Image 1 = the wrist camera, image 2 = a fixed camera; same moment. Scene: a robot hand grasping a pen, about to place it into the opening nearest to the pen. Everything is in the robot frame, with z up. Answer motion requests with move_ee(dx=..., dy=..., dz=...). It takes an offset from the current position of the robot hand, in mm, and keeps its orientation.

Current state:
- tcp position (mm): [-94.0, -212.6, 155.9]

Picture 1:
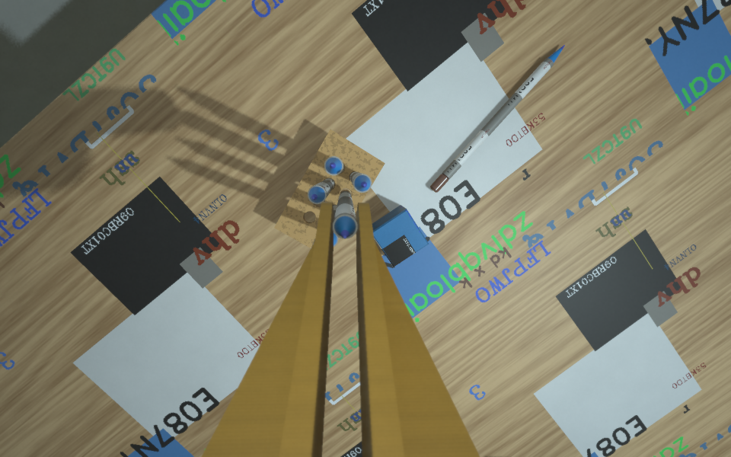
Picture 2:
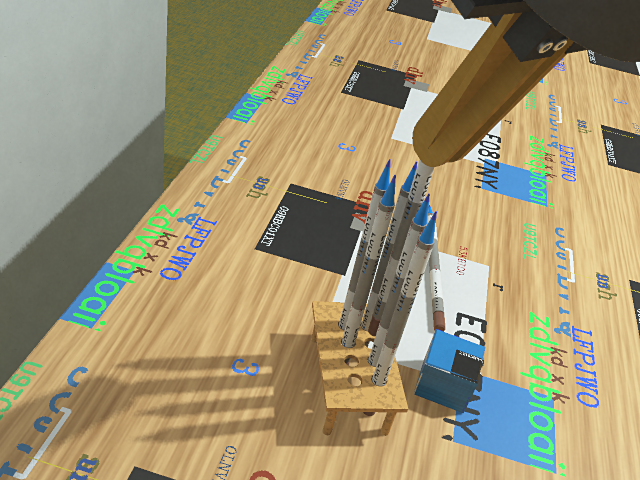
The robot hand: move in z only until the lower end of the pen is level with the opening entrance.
move_ee(dx=0.0, dy=0.0, dz=-8.7)
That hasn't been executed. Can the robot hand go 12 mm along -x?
move_ee(dx=-12.0, dy=0.0, dz=0.0)
